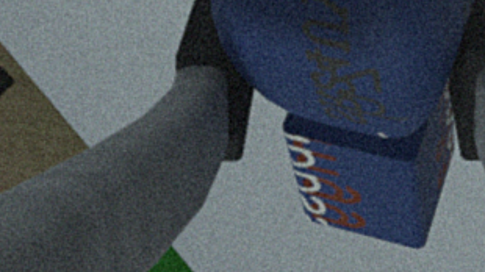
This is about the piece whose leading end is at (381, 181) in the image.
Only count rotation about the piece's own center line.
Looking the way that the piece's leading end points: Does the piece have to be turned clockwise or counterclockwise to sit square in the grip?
Counterclockwise
